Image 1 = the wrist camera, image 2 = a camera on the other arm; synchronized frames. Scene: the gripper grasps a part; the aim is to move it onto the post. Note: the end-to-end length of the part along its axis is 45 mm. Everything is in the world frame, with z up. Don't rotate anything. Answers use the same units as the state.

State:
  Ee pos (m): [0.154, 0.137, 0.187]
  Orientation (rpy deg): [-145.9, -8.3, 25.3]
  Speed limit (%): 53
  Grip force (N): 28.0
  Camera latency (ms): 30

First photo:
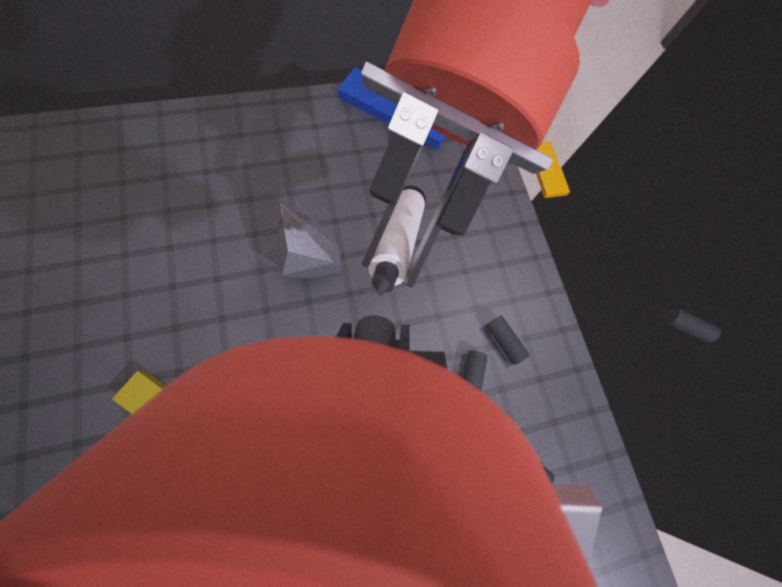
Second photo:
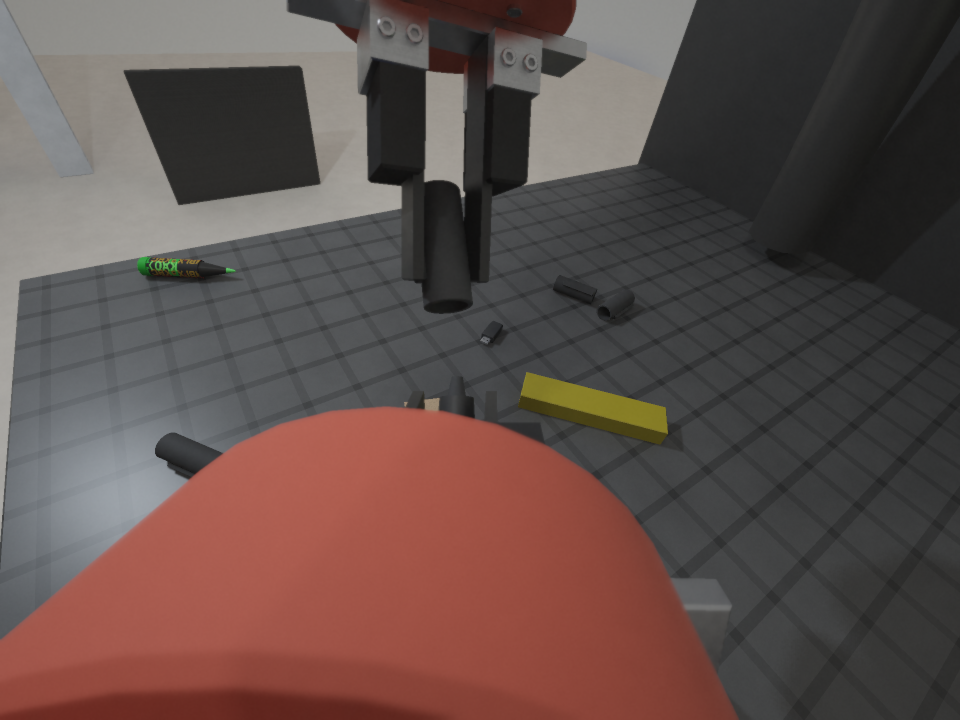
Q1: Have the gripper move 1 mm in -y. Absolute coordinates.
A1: [0.154, 0.136, 0.187]
